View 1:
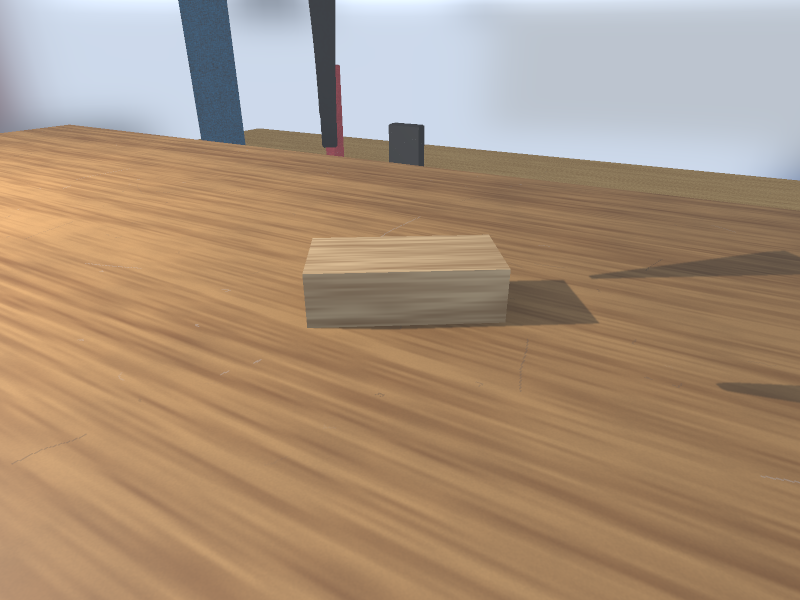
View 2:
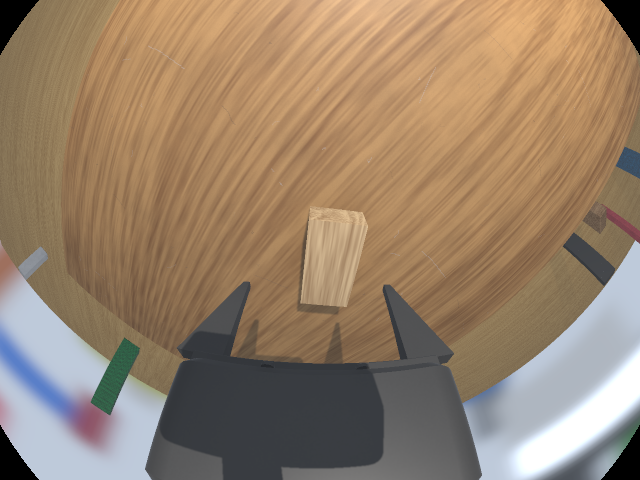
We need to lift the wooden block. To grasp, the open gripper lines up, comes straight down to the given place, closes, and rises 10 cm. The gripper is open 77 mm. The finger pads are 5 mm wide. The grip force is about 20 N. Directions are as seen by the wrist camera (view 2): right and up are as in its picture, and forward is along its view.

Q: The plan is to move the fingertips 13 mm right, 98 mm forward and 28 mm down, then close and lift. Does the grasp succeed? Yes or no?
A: Yes

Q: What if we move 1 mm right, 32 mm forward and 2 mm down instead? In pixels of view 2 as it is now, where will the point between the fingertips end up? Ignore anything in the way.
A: (318, 280)

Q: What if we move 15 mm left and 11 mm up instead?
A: (290, 267)

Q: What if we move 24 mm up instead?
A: (316, 244)

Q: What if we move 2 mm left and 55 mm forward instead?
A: (315, 273)
